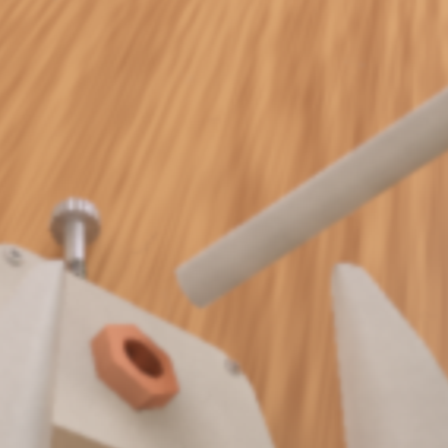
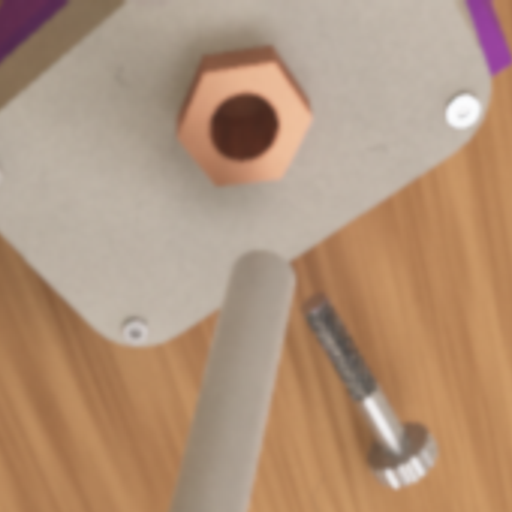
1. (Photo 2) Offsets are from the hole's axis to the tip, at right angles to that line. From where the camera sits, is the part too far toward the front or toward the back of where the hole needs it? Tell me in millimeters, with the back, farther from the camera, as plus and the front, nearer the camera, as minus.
+17.5 mm
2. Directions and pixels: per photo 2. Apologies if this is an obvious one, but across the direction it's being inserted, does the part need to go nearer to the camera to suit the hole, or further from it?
nearer
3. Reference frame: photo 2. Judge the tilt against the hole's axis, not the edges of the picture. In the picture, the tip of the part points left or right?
right
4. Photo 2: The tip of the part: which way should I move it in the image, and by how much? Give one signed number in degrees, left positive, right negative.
12°
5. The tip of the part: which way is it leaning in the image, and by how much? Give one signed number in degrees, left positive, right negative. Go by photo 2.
-12°
